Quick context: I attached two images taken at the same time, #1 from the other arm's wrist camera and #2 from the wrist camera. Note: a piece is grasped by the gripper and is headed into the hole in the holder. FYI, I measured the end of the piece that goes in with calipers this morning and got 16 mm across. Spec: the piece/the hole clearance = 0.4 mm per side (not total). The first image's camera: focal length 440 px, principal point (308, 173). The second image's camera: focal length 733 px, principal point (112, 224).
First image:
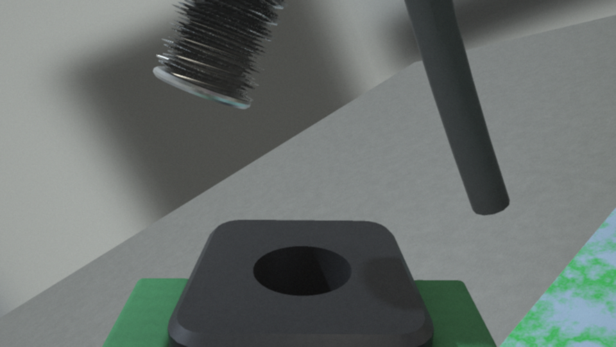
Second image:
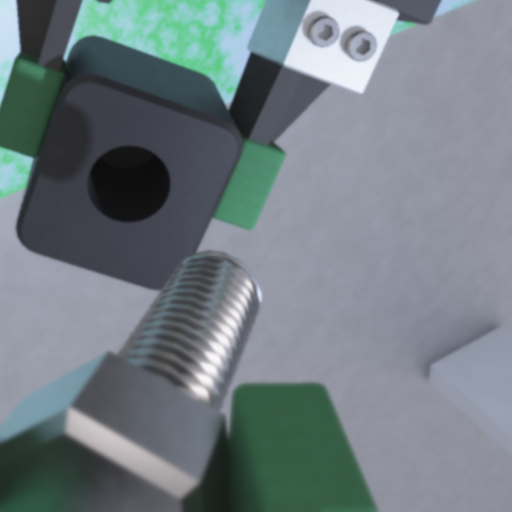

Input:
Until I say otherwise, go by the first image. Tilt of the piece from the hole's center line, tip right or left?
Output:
Left

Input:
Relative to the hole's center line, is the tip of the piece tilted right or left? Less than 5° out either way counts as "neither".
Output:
Left

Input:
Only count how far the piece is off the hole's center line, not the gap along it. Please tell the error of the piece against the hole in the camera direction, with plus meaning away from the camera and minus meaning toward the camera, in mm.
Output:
+4 mm

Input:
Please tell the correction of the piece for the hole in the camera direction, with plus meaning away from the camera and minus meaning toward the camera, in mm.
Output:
-4 mm

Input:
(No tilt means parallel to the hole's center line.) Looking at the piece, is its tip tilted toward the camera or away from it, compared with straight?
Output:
toward

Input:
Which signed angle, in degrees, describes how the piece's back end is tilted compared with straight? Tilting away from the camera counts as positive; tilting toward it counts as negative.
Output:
+3°

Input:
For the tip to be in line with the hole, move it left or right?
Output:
Right

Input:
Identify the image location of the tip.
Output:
(202, 91)

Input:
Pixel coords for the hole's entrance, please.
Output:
(302, 268)

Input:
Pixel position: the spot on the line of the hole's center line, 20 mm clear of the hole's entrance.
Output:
(303, 155)

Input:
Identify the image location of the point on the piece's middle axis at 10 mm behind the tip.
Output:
(223, 28)

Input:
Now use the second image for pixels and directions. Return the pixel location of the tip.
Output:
(216, 291)

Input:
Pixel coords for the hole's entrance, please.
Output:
(128, 184)

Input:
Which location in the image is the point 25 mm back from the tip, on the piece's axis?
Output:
(174, 369)

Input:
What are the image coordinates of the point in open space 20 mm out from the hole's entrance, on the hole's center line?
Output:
(131, 228)

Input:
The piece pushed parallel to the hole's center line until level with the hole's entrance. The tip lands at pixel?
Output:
(197, 217)

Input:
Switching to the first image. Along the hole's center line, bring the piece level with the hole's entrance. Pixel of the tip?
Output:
(212, 261)

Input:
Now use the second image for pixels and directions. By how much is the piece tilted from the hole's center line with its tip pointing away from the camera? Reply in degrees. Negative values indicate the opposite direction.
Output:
7

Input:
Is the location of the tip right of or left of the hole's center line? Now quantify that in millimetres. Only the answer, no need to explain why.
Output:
Right, 13 mm

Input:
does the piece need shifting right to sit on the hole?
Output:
no
